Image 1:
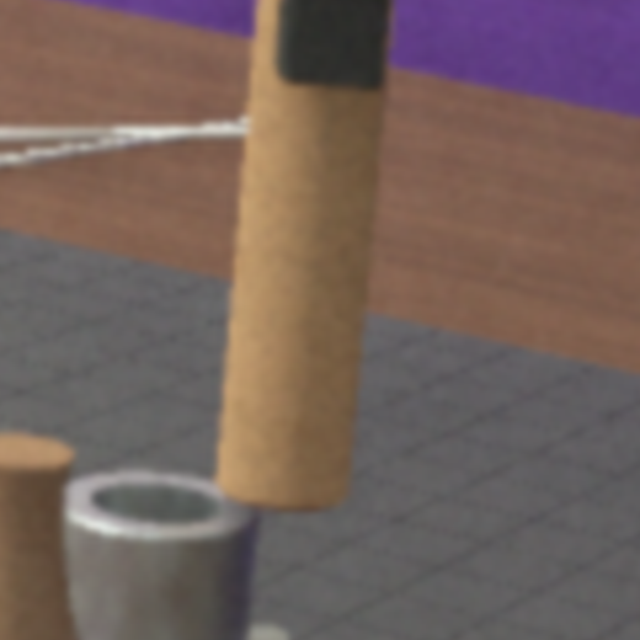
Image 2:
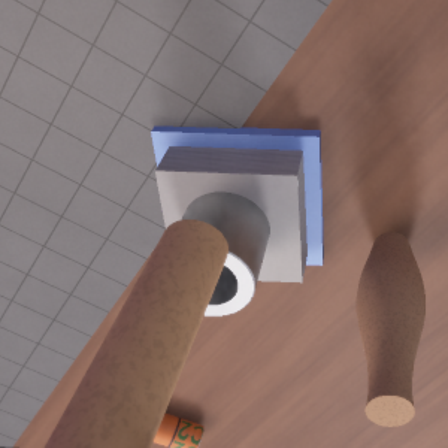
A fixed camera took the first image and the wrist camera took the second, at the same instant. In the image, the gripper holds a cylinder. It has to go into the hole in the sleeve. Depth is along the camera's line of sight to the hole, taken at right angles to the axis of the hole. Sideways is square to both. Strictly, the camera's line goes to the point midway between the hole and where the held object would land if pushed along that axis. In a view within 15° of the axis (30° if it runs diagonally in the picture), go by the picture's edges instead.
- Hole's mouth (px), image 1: [157, 503]
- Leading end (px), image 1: [281, 495]
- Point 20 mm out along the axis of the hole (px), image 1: [170, 348]
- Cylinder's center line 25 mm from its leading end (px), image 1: [299, 300]
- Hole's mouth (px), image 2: [206, 282]
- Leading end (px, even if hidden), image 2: [196, 243]
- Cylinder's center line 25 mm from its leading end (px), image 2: [158, 324]
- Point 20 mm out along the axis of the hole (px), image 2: [183, 346]
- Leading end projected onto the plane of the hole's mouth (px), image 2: [198, 237]
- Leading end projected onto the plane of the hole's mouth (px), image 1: [280, 509]
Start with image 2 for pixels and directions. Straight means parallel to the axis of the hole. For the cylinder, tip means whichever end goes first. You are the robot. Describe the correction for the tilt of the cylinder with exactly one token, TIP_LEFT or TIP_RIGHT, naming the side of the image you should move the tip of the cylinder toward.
TIP_LEFT
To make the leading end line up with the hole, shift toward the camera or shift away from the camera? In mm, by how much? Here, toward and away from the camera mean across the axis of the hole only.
Away, 14.2 mm
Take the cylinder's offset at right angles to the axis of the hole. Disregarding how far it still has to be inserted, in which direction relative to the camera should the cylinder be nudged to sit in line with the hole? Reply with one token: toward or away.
away
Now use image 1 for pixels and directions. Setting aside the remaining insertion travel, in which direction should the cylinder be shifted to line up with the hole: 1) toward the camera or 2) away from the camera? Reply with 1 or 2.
1
